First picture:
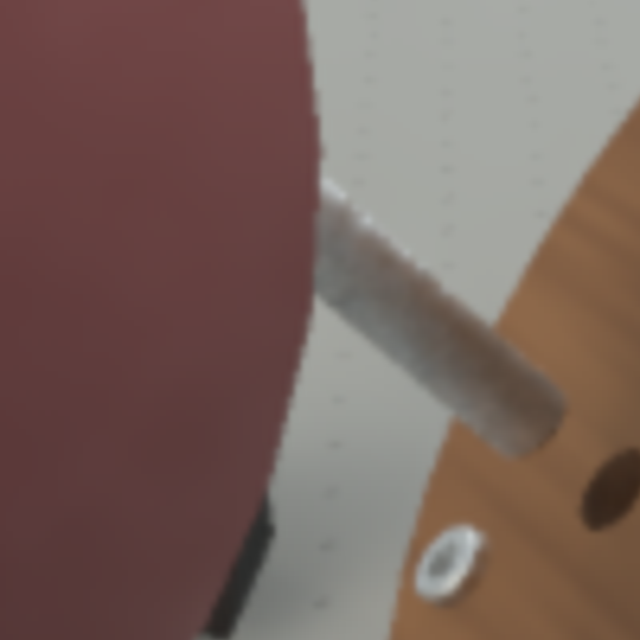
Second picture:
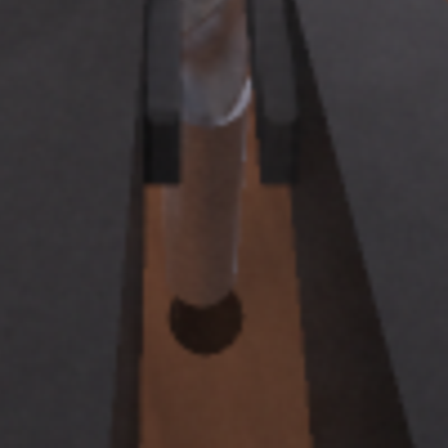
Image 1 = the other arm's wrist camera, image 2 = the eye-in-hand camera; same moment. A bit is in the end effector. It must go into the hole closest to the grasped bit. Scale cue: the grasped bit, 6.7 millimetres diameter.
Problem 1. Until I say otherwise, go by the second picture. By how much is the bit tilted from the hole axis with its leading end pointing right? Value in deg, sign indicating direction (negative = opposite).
-5
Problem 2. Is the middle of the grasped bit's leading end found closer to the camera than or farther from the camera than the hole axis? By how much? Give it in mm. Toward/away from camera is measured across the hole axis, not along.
farther, 1.5 mm
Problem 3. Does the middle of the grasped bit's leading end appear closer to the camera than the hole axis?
no
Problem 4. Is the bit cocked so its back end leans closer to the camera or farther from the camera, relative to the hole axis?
farther
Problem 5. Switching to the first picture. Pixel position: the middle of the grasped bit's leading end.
(538, 428)
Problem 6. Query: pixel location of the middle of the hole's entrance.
(614, 489)
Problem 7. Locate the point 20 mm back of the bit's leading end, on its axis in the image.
(352, 265)
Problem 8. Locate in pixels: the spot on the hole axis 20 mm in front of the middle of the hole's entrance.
(422, 356)
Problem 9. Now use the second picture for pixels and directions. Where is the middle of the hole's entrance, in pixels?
(205, 316)
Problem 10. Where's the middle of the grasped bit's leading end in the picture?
(200, 273)
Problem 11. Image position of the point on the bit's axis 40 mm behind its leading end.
(207, 38)
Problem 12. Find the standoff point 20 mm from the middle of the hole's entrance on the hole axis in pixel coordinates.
(191, 242)
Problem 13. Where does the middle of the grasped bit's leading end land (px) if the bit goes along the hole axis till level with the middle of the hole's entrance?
(205, 301)
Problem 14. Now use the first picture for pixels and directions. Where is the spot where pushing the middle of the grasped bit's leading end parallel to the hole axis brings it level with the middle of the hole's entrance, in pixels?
(610, 478)
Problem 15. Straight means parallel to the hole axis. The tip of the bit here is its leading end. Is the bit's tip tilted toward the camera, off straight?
Yes.
